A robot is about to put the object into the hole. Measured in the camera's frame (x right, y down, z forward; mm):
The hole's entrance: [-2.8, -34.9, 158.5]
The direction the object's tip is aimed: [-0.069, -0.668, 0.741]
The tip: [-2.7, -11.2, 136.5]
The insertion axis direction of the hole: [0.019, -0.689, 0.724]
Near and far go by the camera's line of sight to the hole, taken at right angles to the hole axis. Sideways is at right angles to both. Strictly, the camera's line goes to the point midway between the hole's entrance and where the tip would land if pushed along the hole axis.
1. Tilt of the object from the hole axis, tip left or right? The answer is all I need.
left

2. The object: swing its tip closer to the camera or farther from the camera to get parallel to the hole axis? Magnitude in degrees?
closer, 1.8°

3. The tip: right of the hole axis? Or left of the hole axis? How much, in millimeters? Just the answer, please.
right, 0.9 mm
